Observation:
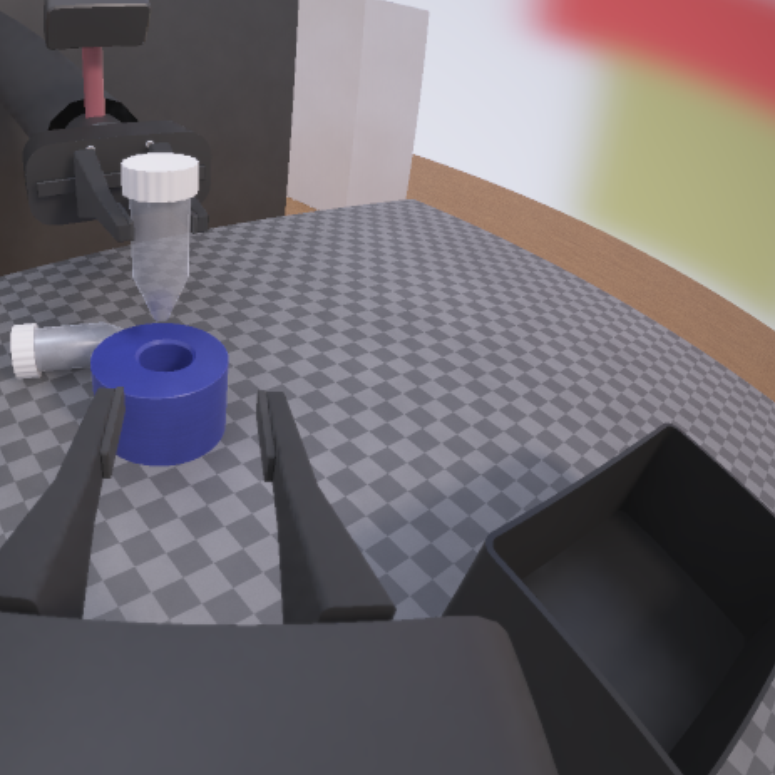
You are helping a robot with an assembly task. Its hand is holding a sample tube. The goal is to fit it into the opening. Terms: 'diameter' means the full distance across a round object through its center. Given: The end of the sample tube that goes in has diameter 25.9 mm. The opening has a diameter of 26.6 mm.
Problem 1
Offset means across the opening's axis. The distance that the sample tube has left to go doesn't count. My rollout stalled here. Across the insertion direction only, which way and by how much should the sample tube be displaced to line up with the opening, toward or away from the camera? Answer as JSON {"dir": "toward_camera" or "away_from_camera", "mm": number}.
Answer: {"dir": "toward_camera", "mm": 5.8}
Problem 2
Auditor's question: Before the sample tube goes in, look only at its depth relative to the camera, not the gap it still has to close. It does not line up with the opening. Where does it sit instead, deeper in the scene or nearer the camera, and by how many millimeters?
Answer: Deeper in the scene, 5.8 mm
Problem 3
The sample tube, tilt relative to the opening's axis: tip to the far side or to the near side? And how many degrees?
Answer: Far side, 2 degrees
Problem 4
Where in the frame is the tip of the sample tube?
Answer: (161, 318)
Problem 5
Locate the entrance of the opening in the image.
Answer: (165, 354)
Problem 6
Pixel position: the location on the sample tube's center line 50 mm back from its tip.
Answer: (160, 221)
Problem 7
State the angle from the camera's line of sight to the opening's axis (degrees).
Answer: 58 degrees
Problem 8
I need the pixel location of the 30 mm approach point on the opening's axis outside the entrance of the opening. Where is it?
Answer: (164, 300)
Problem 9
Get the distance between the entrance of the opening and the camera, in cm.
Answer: 27.9 cm
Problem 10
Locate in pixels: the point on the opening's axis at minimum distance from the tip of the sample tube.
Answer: (164, 324)
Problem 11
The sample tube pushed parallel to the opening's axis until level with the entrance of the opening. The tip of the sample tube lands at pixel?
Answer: (162, 348)
